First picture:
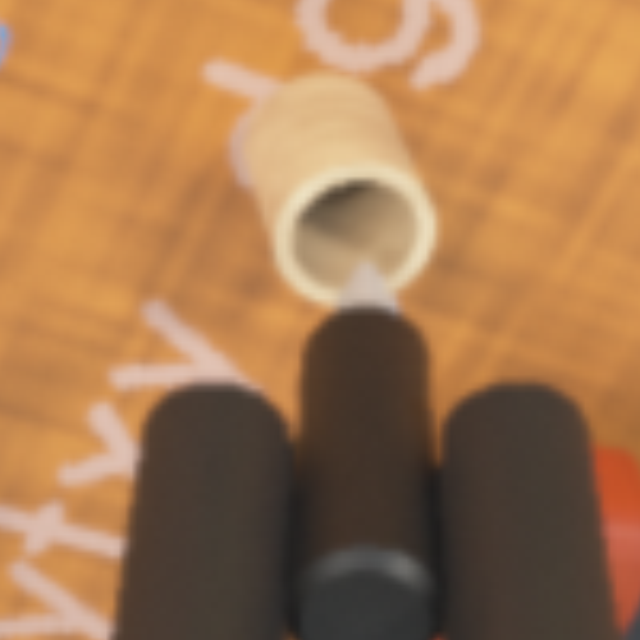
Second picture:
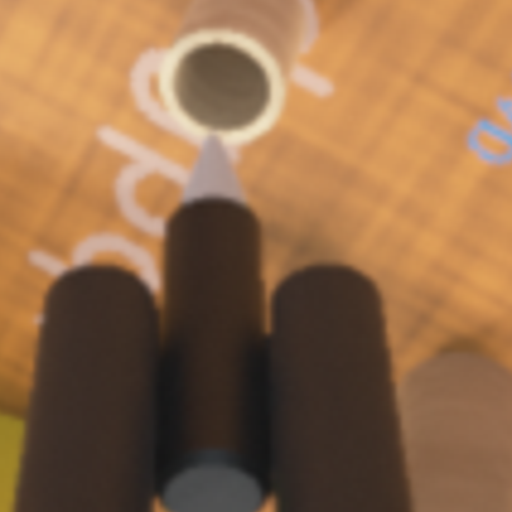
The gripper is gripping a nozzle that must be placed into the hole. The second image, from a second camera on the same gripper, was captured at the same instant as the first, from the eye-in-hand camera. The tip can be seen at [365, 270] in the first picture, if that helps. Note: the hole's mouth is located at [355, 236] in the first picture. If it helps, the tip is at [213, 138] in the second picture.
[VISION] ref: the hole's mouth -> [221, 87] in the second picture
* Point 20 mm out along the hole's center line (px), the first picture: [400, 355]
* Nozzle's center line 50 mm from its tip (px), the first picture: [365, 589]
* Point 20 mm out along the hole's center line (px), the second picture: [186, 173]
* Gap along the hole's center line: 8.9 mm
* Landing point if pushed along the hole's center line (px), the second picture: [227, 101]
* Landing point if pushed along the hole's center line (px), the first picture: [346, 220]
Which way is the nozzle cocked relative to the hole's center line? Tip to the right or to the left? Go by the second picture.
Left
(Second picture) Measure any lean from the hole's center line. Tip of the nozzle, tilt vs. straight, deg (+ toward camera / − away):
2°
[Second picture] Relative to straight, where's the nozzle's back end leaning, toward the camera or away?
It's leaning away from the camera.
